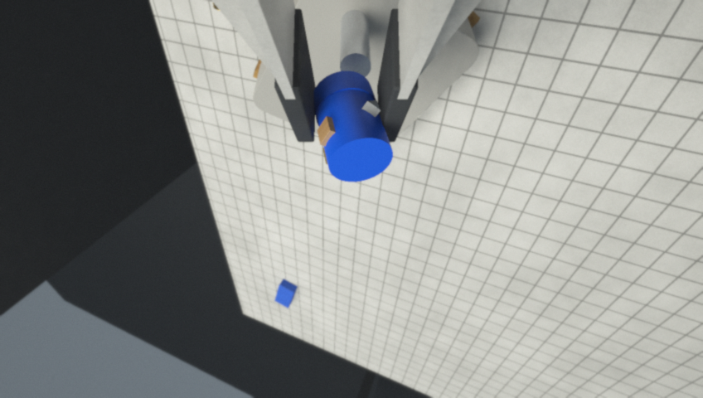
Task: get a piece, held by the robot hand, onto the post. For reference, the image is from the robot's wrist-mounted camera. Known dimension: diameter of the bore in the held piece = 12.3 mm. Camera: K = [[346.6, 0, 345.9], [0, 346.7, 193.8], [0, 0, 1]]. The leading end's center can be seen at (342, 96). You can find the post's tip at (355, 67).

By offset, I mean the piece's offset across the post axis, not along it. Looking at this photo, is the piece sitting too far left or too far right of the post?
It's sitting too far left.
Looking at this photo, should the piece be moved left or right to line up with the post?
It should be moved right.
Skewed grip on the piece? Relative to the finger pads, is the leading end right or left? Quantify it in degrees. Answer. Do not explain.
Left, 11°
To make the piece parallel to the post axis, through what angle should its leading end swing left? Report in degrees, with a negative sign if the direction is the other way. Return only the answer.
-11
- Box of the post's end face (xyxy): [340, 53, 371, 80]
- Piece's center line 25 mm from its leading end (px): (358, 151)
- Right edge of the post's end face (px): (371, 67)
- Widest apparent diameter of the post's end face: 31 px
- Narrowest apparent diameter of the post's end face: 27 px
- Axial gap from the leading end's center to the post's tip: 16.7 mm
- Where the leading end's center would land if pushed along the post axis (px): (342, 65)
